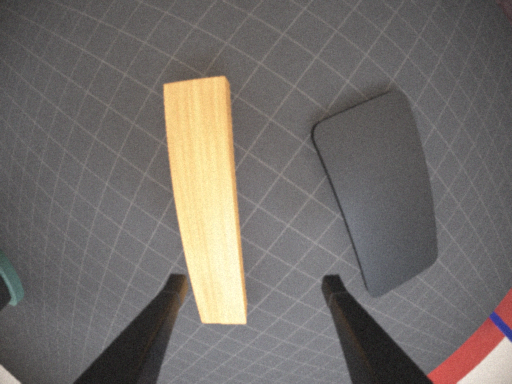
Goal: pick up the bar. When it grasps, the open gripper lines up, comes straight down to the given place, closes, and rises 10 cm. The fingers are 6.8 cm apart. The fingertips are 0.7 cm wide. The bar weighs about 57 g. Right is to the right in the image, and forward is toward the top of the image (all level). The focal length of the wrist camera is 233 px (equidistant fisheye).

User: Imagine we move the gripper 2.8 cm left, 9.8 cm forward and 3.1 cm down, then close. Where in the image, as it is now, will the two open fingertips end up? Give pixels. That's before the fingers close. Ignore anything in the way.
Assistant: [143, 89] and [266, 82]

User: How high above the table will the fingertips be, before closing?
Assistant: 0.9 cm

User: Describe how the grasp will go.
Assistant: It's held firmly, and lifts cleanly.

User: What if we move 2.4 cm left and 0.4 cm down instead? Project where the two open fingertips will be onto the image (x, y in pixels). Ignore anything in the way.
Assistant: [149, 272] and [274, 279]

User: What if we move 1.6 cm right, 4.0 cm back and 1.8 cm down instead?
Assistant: [226, 311] and [328, 309]

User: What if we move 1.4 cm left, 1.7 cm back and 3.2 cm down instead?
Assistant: [183, 271] and [286, 274]
